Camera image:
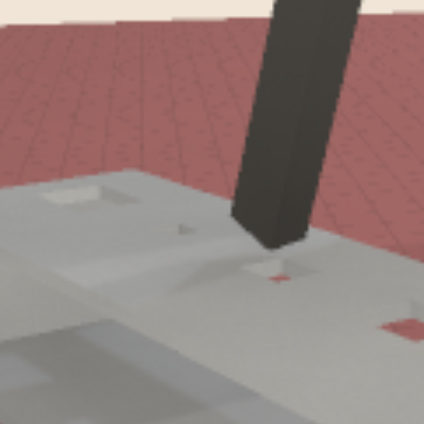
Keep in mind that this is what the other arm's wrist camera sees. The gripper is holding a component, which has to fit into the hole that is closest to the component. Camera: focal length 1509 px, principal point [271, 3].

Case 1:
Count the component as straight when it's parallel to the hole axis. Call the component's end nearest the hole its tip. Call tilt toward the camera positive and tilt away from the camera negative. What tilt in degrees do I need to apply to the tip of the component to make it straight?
+22°
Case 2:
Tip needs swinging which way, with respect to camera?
Toward the camera.
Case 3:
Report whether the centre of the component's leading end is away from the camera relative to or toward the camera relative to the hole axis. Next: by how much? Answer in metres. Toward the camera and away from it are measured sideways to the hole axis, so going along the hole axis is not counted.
0.008 m away
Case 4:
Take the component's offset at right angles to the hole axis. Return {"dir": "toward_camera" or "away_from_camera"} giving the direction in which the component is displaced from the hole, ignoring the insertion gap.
{"dir": "away_from_camera"}
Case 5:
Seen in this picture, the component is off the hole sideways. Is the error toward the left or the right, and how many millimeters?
Toward the left, 2 mm
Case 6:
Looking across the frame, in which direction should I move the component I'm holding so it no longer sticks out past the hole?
To the right.
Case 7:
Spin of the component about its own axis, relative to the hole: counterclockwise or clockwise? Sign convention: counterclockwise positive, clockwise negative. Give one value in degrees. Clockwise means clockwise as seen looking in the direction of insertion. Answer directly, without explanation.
+7
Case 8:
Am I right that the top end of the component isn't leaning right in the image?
No
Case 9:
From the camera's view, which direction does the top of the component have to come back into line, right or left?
Left
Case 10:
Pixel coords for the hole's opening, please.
[279, 269]
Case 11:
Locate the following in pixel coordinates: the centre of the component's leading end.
[267, 229]
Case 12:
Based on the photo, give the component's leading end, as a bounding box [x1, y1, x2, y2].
[233, 209, 300, 251]
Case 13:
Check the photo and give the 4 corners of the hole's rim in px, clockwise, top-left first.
[238, 266], [282, 258], [322, 272], [277, 281]
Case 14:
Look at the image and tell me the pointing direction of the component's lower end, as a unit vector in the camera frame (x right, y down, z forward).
[-0.18, 0.88, 0.45]
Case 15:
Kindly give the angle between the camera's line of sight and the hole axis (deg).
75
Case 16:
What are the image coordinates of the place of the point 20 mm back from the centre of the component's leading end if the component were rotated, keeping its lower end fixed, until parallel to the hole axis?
[263, 95]
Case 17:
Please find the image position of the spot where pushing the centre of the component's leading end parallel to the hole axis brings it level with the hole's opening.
[267, 254]
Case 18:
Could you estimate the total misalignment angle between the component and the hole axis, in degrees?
25
